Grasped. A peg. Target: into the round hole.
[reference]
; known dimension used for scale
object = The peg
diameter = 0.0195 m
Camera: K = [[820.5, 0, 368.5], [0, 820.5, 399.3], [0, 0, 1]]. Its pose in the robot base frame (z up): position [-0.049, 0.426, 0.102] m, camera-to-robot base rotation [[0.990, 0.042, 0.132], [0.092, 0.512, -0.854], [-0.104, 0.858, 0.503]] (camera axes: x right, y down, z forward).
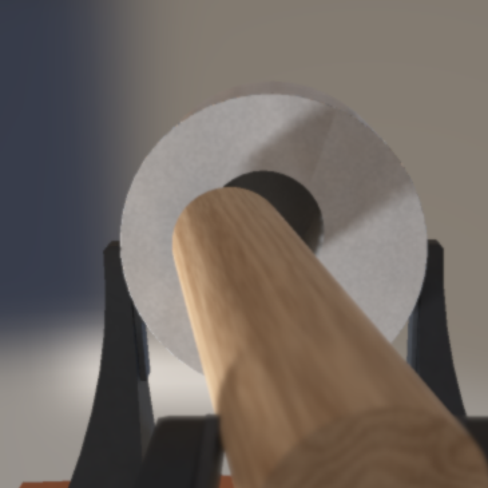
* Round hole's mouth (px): (265, 230)
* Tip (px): (230, 245)
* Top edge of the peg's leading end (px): (226, 187)
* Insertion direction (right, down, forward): [-0.10, -0.41, 0.90]
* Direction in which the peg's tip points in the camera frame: [-0.28, -0.41, 0.87]
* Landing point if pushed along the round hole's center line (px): (231, 240)
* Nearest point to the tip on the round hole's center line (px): (265, 234)
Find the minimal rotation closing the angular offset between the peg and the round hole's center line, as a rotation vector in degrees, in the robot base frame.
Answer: [0, 1, 10]
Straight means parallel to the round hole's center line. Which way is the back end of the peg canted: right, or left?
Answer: It's canted right.
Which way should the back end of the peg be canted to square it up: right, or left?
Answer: It should be canted left.
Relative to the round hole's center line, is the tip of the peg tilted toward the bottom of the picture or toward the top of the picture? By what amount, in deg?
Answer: Up, 1°
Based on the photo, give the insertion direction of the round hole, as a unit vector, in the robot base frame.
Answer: [0.00, -0.99, 0.11]
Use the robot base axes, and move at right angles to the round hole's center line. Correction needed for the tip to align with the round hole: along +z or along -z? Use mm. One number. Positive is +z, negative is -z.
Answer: -2.2
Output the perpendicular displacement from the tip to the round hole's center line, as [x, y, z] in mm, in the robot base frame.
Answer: [5.8, -0.2, -2.2]
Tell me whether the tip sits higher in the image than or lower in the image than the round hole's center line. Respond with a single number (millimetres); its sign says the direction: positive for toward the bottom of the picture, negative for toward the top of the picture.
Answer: +1.6
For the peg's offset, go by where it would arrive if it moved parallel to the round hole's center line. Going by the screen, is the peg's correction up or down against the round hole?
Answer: The correction is up on the screen.
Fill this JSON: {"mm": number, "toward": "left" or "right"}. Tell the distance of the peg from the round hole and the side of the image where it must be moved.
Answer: {"mm": 5.9, "toward": "right"}
